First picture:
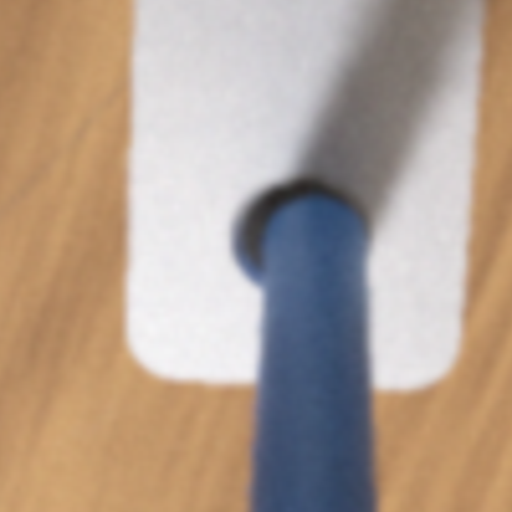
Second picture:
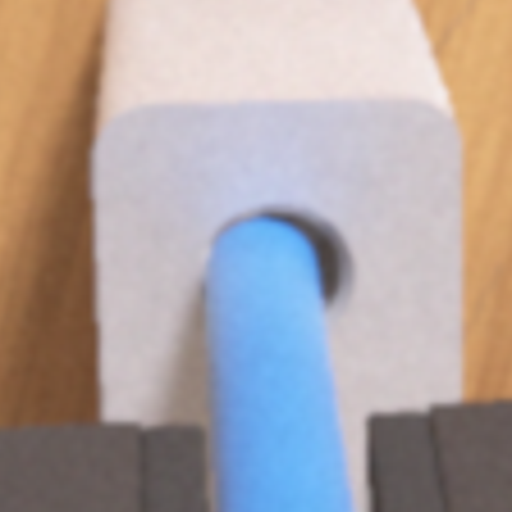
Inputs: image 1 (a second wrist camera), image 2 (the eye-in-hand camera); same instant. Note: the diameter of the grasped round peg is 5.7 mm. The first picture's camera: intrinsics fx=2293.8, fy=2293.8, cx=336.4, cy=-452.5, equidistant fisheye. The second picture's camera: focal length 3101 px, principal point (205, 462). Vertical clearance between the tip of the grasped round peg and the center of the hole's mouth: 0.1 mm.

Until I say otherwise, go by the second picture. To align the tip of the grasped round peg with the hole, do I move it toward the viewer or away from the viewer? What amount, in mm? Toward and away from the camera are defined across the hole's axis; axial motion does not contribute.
Away, 0.3 mm
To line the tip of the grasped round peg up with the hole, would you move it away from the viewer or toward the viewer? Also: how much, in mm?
Away, 0.3 mm
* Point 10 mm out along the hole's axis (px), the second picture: (284, 337)
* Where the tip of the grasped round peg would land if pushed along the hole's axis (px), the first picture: (316, 243)
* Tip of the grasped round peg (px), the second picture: (260, 273)
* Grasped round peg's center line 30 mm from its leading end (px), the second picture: (279, 478)
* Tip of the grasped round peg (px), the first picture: (316, 244)
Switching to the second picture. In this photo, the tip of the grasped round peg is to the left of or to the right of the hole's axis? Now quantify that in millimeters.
Left, 0.8 mm
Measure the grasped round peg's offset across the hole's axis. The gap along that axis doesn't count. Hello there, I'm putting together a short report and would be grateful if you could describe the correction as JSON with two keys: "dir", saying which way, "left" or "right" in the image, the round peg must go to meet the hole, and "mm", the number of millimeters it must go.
{"dir": "right", "mm": 0.8}
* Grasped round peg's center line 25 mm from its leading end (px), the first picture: (313, 475)
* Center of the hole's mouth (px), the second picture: (277, 277)
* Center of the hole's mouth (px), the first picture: (300, 238)
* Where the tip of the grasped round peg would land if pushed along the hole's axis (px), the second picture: (260, 272)
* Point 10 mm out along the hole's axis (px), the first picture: (298, 319)
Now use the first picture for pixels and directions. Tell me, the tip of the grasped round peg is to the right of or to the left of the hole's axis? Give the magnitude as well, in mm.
Right, 0.9 mm
